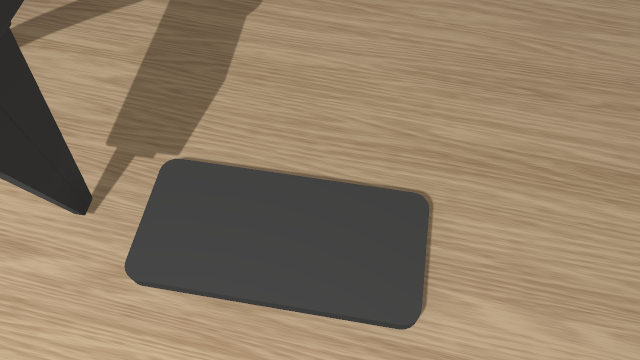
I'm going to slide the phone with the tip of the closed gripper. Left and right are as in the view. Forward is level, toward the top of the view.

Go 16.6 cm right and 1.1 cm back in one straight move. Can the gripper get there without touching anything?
No
